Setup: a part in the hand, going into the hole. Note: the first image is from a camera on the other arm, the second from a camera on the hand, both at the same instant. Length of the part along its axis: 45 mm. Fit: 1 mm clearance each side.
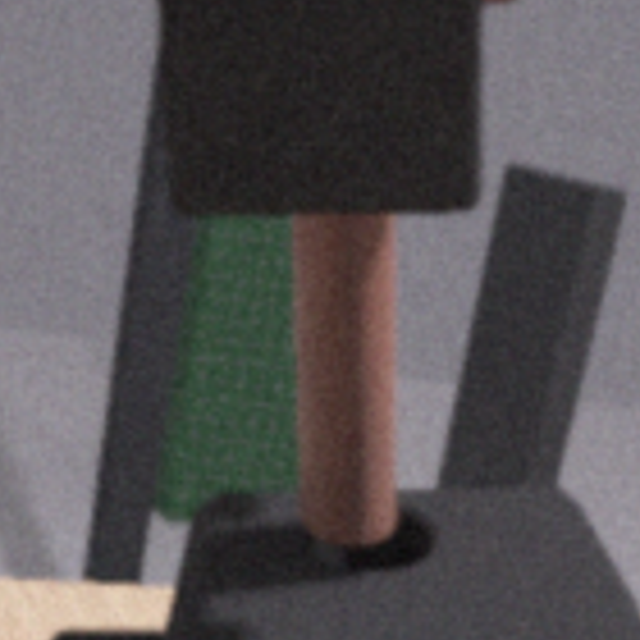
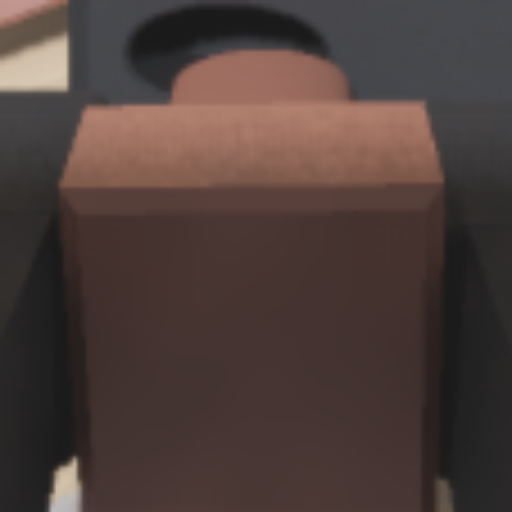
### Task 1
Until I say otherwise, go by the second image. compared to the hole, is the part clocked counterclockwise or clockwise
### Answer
counterclockwise
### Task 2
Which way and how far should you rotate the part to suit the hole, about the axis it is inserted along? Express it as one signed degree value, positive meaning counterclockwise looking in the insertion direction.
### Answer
-3°
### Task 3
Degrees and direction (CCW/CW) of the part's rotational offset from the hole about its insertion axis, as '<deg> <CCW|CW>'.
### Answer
3 CCW
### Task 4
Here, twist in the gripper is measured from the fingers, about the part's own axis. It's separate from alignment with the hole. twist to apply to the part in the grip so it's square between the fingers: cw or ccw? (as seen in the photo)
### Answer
cw
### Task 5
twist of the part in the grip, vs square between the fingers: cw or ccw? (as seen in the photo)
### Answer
ccw
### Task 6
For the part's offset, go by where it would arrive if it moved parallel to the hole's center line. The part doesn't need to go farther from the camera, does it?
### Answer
No, it doesn't.
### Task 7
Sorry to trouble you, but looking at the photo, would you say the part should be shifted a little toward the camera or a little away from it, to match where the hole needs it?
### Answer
toward
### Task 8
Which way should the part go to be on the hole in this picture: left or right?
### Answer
left
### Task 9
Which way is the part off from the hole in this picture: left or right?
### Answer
right
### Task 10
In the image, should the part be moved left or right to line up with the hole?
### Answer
Left
